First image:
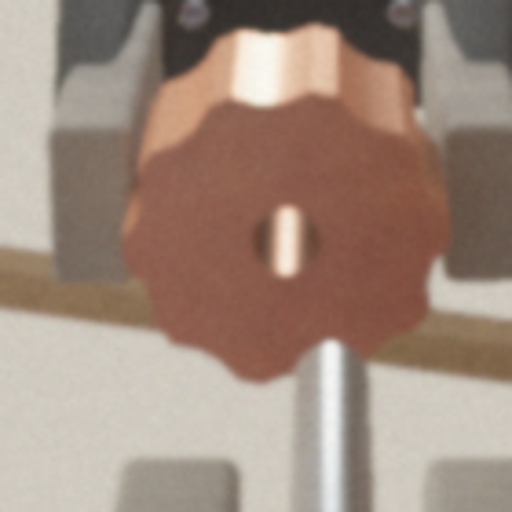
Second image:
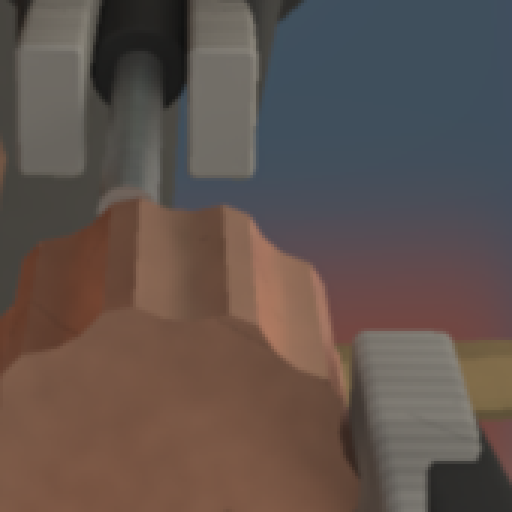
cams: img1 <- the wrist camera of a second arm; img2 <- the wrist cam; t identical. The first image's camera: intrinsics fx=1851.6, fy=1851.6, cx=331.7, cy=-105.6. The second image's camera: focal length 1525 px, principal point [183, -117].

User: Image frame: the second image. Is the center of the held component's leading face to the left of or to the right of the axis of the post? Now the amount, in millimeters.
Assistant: 4.5 mm right

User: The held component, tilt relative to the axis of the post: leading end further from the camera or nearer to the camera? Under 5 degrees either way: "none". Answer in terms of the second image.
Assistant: none

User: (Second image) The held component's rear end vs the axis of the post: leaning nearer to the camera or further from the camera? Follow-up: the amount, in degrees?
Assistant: 0.0 degrees

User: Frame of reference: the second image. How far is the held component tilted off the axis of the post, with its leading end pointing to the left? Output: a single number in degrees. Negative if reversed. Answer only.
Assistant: 0.4
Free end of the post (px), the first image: [332, 378]
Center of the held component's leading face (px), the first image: [286, 241]
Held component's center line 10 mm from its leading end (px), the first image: [287, 197]
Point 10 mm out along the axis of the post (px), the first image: [332, 319]
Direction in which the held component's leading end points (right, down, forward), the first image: [0.01, 0.27, -0.96]
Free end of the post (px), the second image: [127, 212]
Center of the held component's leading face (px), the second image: [165, 352]
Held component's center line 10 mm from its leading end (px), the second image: [164, 419]
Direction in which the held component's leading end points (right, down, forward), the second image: [0.00, -0.28, 0.96]
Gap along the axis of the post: 25.8 mm
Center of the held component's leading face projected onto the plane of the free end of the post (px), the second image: [169, 214]
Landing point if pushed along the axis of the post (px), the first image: [279, 380]
